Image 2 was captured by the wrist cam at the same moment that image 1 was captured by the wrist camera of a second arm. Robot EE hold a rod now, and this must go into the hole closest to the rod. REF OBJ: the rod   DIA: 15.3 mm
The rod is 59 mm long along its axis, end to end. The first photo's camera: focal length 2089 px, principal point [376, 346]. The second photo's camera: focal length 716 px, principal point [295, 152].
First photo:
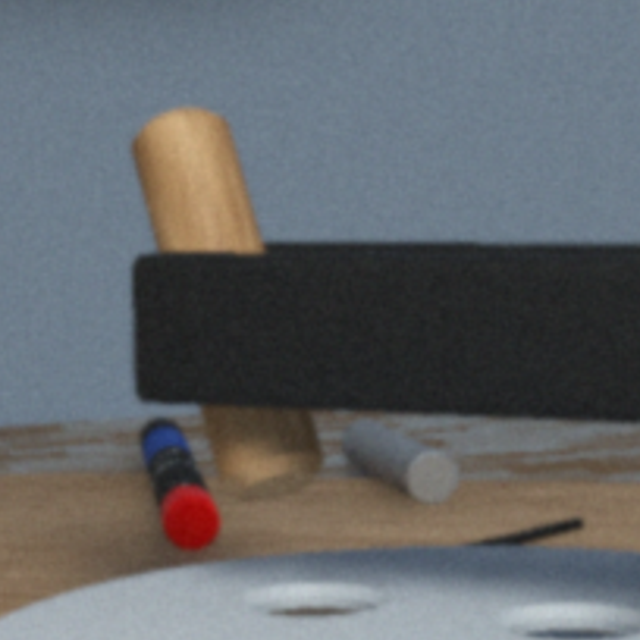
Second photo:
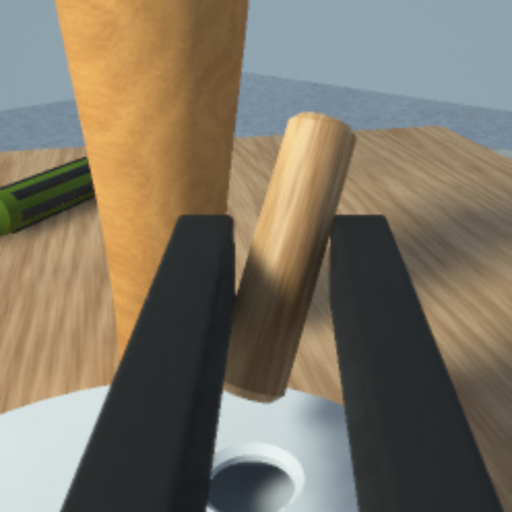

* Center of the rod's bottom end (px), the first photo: [276, 487]
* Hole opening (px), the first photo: [313, 599]
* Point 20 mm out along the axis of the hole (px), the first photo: [311, 459]
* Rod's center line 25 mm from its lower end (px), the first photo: [232, 328]
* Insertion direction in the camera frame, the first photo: [0.01, 1.00, 0.09]
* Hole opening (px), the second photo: [250, 478]
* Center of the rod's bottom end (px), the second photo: [245, 394]
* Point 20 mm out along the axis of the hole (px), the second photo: [248, 391]
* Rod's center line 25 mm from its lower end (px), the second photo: [280, 273]
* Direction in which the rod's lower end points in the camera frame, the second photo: [-0.28, 0.94, -0.17]
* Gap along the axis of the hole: 16 mm
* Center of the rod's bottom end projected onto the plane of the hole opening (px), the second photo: [246, 461]
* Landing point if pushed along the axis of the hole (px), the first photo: [278, 597]
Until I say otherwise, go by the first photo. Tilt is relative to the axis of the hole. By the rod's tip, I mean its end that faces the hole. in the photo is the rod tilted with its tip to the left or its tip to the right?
right
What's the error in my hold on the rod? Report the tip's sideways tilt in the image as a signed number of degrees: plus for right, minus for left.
14°
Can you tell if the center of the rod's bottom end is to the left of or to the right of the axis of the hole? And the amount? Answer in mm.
5 mm left
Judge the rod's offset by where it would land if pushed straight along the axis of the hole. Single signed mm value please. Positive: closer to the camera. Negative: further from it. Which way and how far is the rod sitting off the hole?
-1
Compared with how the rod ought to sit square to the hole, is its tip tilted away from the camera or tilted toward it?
Toward it
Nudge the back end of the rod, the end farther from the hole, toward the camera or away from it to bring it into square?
Toward the camera
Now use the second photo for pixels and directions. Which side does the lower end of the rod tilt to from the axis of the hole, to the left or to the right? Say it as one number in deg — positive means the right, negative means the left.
-18
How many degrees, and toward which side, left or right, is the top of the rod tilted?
18 degrees, right
